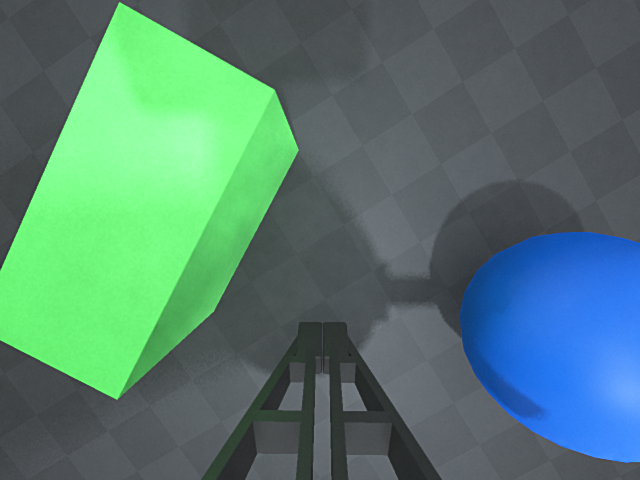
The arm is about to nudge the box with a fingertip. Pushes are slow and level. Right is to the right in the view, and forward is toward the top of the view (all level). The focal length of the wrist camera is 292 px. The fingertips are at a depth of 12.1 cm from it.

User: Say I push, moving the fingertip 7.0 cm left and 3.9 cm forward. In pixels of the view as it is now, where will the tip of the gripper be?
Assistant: [149, 234]

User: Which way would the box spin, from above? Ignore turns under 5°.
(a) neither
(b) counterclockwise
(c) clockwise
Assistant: c

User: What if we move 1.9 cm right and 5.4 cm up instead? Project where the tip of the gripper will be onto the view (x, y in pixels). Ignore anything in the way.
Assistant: [407, 426]
